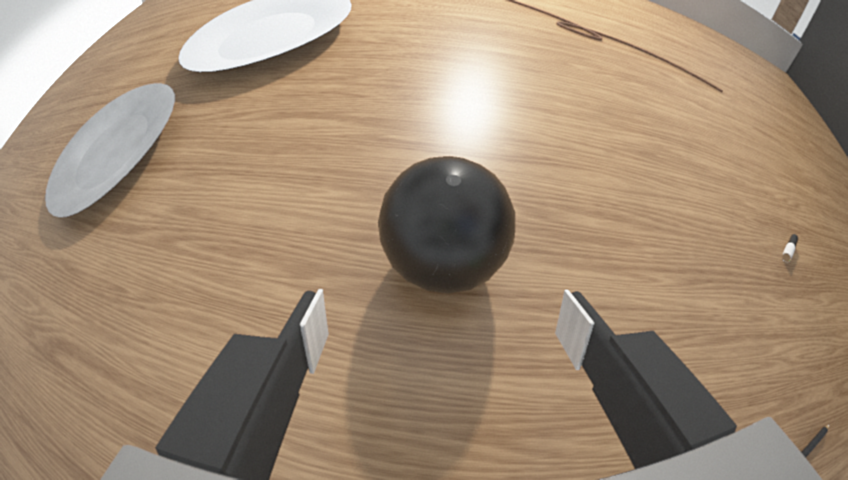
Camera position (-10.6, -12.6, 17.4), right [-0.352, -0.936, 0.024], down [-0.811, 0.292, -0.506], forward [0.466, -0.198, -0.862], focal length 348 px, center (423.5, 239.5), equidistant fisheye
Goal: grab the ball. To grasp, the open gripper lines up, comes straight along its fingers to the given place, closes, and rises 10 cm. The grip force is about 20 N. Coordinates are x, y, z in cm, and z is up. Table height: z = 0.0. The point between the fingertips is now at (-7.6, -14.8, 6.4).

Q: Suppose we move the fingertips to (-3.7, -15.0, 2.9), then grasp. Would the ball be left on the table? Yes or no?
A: Yes

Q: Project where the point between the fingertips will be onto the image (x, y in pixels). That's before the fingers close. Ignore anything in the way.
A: (411, 262)

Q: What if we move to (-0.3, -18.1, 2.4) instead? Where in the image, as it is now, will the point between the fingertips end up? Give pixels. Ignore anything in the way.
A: (444, 195)

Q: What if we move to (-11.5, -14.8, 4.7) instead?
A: (482, 423)
